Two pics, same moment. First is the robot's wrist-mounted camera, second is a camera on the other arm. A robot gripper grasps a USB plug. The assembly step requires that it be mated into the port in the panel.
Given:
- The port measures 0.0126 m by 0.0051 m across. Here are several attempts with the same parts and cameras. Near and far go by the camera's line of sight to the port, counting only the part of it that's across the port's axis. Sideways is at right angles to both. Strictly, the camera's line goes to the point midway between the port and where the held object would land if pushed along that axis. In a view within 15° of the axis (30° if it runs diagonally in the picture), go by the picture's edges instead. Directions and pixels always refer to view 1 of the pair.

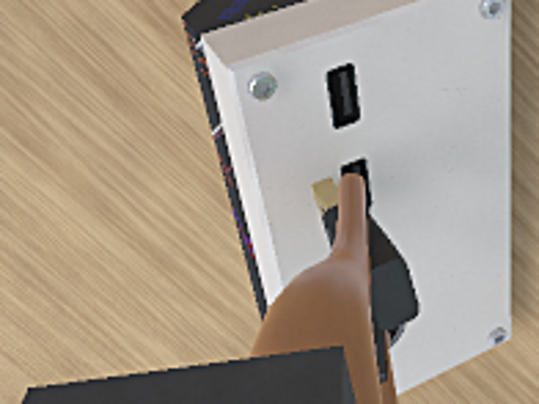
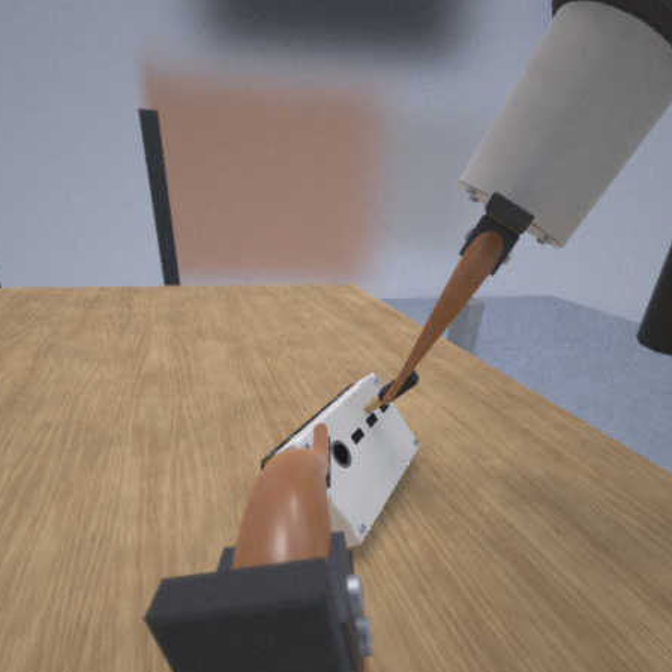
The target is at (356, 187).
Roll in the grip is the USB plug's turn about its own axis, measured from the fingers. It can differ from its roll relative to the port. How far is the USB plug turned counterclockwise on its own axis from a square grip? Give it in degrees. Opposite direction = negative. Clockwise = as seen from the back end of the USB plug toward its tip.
+5
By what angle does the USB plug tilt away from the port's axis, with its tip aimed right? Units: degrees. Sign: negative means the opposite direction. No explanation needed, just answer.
+1
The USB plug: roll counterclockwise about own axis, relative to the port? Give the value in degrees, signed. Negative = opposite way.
+5
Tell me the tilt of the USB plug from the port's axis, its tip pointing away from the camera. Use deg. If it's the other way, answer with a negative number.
+10
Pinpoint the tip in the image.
(327, 204)
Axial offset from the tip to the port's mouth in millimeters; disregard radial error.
2 mm

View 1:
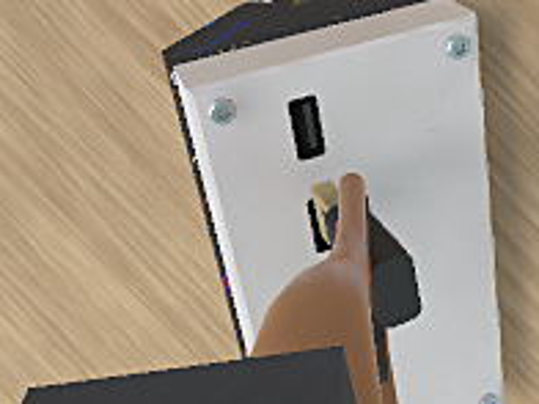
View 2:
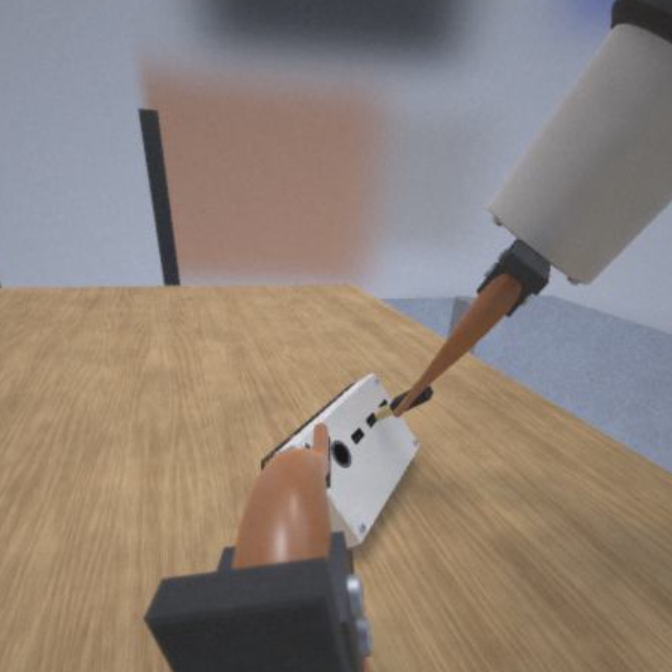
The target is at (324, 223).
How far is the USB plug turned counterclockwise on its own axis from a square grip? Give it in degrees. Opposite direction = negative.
0
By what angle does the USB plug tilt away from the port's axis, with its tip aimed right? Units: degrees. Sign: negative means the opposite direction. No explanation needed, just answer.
-3
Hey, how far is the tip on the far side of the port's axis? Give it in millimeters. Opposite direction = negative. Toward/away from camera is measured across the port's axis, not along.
-5
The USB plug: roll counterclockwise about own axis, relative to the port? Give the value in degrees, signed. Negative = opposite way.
+2
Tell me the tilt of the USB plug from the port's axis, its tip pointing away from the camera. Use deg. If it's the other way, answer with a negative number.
+1
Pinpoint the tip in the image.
(325, 207)
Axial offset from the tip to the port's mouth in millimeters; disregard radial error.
3 mm

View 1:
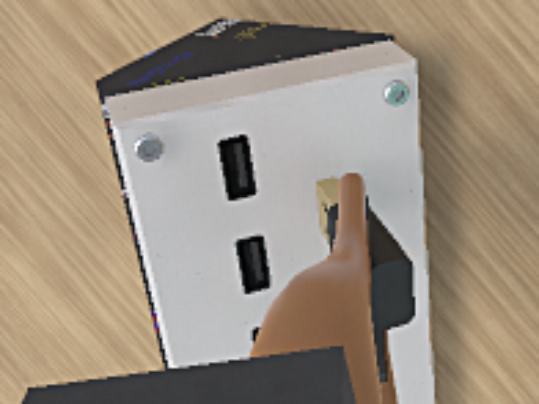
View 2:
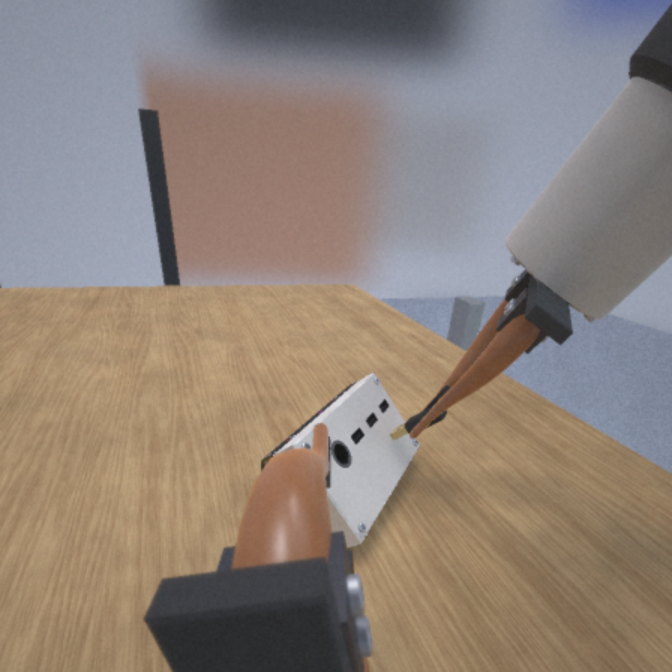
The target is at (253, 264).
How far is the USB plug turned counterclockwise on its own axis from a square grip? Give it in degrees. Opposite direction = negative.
-7
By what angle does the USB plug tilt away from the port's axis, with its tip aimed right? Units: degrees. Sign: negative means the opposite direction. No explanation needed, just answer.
0
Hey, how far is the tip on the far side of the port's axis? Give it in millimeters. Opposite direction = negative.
-5
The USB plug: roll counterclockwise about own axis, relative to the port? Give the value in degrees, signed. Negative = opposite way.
-1
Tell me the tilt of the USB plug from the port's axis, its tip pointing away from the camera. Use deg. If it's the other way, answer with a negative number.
0
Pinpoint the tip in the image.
(327, 204)
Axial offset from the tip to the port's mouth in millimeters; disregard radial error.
2 mm

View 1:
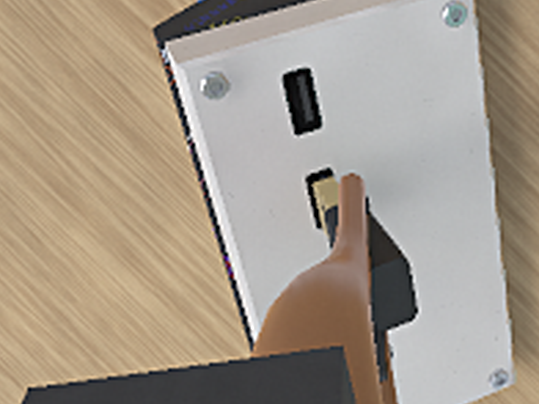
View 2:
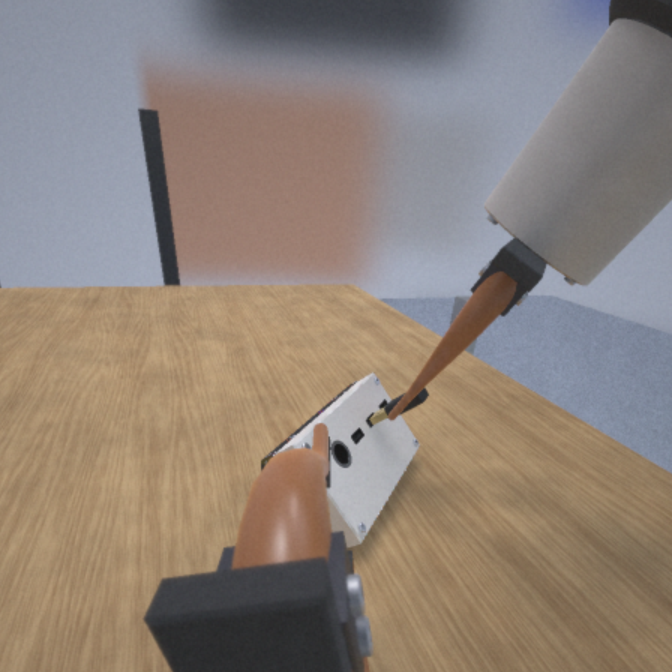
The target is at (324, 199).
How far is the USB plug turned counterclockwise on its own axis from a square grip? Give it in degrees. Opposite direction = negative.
0
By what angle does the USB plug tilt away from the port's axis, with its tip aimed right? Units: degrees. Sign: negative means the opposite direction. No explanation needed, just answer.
0
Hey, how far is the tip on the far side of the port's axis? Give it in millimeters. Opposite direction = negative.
0
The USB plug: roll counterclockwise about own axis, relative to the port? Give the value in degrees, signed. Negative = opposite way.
0
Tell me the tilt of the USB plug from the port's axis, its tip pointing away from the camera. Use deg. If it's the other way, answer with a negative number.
0
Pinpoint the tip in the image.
(327, 204)
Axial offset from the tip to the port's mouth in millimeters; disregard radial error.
2 mm

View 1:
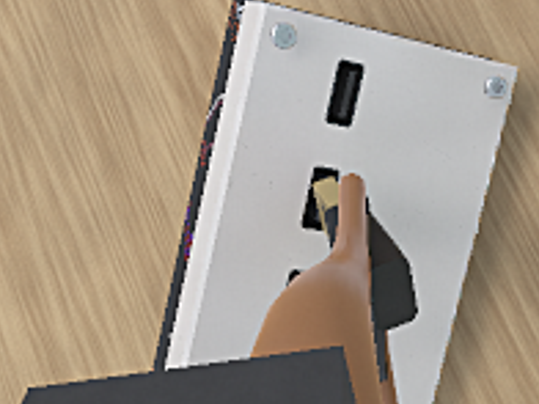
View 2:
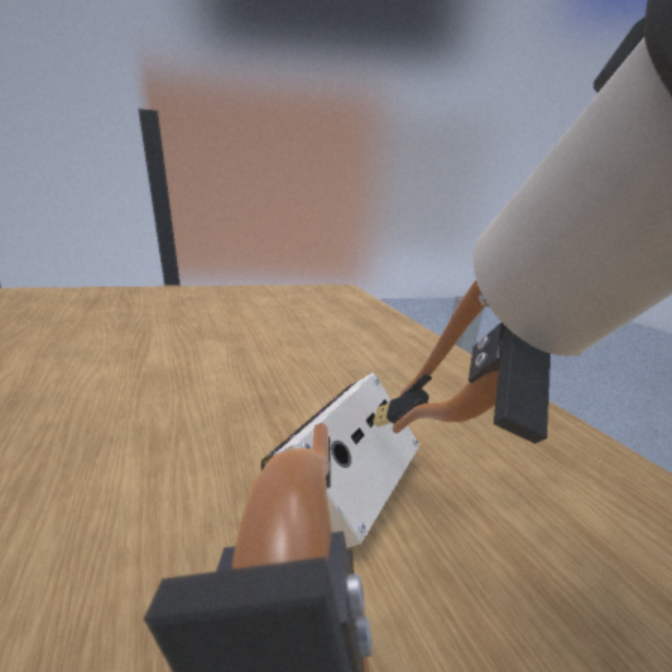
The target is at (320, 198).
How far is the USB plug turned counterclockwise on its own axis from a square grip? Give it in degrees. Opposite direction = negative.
0
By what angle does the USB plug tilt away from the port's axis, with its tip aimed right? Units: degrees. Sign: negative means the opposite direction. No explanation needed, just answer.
-1
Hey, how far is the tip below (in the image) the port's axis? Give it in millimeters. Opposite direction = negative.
0
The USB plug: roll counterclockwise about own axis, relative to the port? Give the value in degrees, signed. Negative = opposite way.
+29
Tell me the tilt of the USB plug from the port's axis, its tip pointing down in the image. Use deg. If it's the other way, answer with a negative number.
-13
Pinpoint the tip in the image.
(327, 204)
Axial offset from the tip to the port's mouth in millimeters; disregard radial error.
4 mm

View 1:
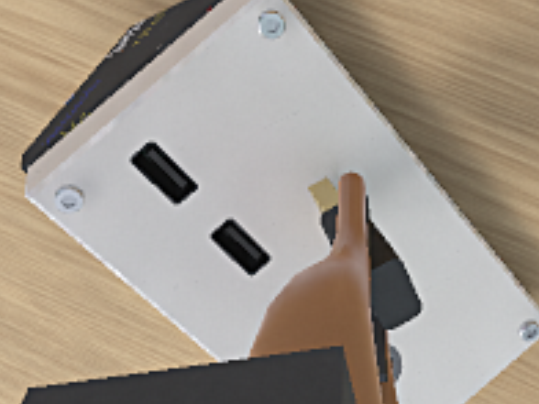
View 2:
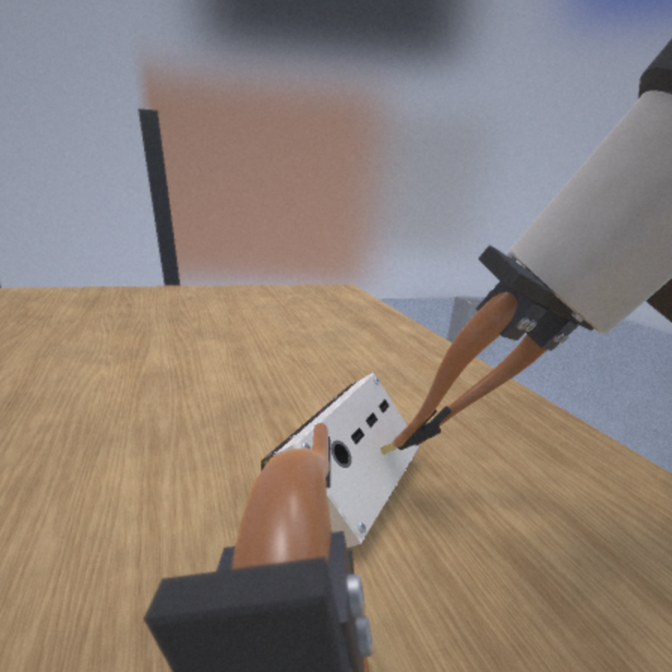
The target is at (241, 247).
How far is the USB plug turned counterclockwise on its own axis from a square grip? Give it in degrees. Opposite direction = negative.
+12
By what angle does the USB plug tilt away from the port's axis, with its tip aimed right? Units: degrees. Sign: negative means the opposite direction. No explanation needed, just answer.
-1
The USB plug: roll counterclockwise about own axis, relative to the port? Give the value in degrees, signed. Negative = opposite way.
-14
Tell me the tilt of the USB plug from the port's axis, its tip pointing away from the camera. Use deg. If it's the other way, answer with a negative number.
-4
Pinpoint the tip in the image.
(327, 204)
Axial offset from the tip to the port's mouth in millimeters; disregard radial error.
1 mm
